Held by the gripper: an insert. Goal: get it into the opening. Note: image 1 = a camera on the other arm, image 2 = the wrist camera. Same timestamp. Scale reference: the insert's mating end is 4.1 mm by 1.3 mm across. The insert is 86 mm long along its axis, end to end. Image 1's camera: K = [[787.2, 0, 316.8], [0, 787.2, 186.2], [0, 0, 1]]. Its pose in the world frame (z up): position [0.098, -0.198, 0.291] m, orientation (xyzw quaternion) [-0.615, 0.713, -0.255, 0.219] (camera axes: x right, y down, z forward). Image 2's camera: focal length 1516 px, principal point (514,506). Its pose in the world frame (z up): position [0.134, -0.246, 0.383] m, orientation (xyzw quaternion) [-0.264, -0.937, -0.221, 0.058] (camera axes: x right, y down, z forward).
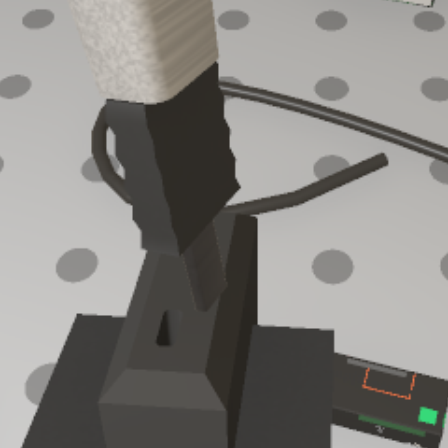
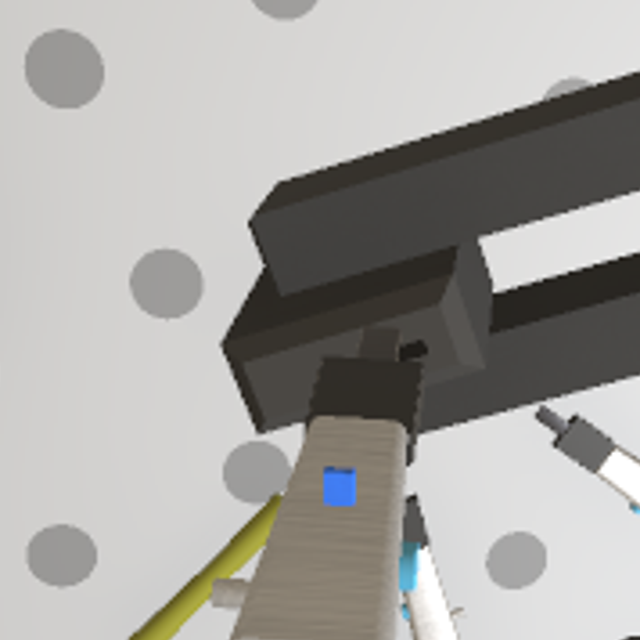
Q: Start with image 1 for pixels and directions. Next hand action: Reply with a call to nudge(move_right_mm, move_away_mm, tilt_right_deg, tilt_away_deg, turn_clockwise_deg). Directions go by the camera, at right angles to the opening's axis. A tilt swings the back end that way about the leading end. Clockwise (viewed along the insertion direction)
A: nudge(-4.1, -0.2, 8, -5, -21)
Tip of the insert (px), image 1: (211,297)
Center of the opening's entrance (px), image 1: (169,327)
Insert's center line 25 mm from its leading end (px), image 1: (155,50)
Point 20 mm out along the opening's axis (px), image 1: (153,153)
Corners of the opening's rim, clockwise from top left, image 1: (164,309), (183,310), (174,347), (154,345)
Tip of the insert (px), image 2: (382,332)
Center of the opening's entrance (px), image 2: (406,352)
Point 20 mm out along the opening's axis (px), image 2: (390,422)
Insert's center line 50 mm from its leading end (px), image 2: (320,629)
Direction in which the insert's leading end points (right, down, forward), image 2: [0.03, -0.57, 0.82]
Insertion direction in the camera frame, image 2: [0.02, -0.43, 0.90]
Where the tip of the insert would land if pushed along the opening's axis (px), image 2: (384,322)
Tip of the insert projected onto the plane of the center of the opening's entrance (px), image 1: (212,321)
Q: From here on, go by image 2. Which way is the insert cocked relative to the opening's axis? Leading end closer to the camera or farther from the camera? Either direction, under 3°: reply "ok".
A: Closer
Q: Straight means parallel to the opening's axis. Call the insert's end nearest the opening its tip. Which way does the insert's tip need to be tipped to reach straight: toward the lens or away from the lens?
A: Away from the lens, by 9°.
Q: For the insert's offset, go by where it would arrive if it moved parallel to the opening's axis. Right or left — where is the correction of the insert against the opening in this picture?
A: Right
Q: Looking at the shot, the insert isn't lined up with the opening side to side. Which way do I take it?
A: Right
